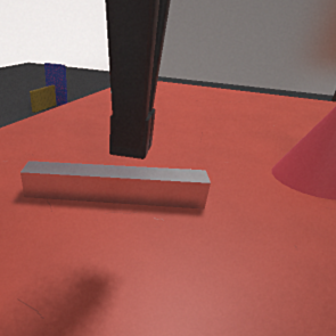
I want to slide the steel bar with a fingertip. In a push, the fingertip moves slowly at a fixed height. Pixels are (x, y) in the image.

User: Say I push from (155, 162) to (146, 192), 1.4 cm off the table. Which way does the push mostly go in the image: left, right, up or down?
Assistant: down

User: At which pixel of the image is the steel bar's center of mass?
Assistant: (113, 184)

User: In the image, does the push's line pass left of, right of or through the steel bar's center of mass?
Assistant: Right of it

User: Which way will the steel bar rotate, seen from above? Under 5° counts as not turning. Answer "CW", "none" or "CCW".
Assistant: CW
